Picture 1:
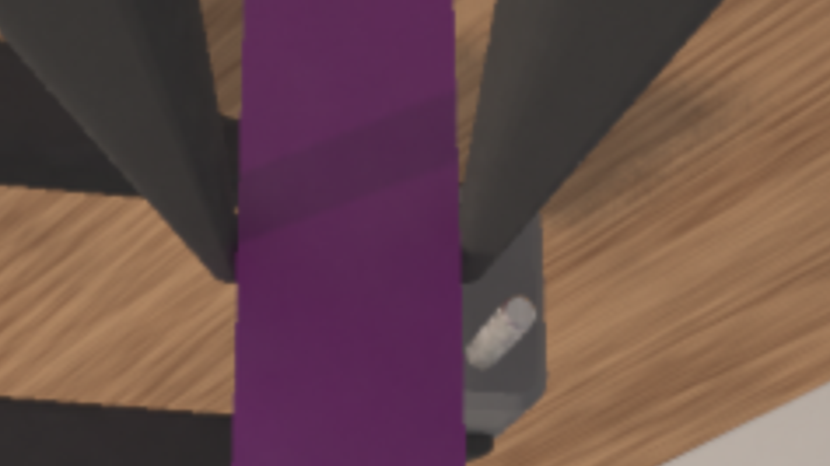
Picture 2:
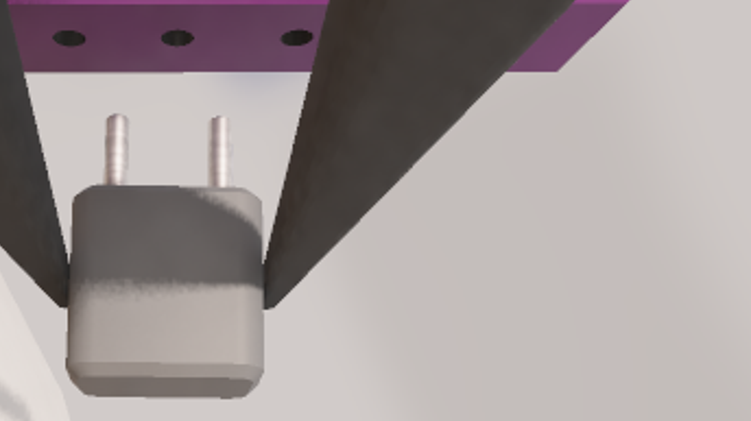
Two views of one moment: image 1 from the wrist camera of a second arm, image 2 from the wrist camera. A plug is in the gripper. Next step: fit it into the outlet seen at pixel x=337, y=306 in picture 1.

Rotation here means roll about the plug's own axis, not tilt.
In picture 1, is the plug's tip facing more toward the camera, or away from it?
Toward
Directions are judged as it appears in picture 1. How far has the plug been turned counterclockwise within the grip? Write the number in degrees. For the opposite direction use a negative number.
0
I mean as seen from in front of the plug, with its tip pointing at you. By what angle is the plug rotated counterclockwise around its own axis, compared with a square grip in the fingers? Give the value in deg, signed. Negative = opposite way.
0
